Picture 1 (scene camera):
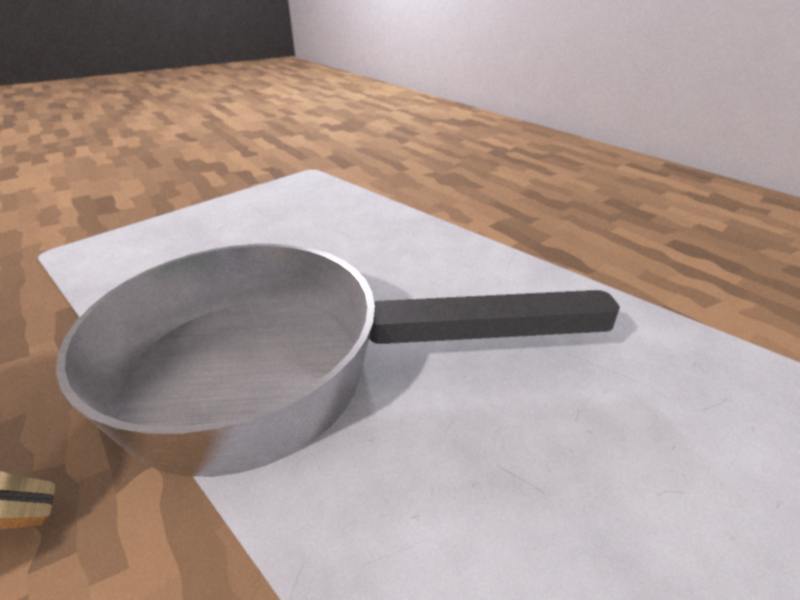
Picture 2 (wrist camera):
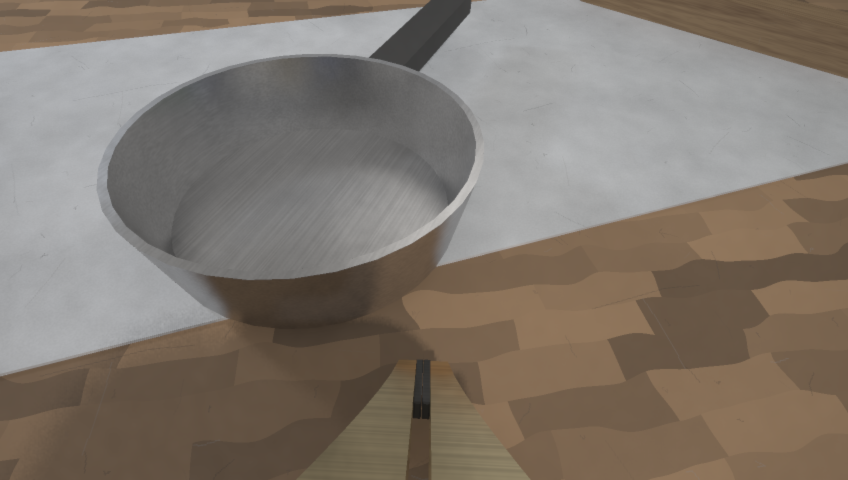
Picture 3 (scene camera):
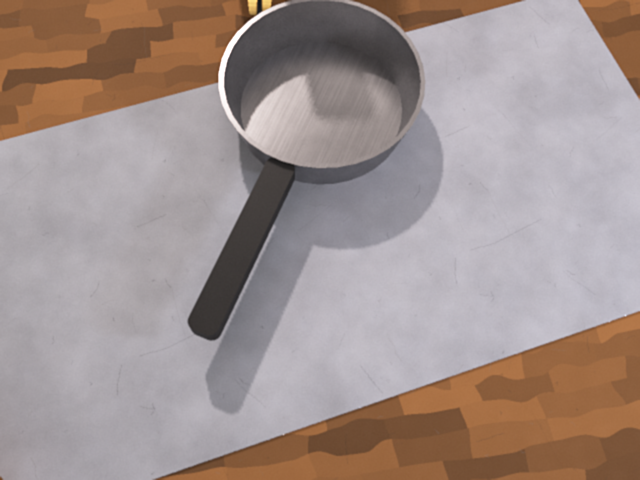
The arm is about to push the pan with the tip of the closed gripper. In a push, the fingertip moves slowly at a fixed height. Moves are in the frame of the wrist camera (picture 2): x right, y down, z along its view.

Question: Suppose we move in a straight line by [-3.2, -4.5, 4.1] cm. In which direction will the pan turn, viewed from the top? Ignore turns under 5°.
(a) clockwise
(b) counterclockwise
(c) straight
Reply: c
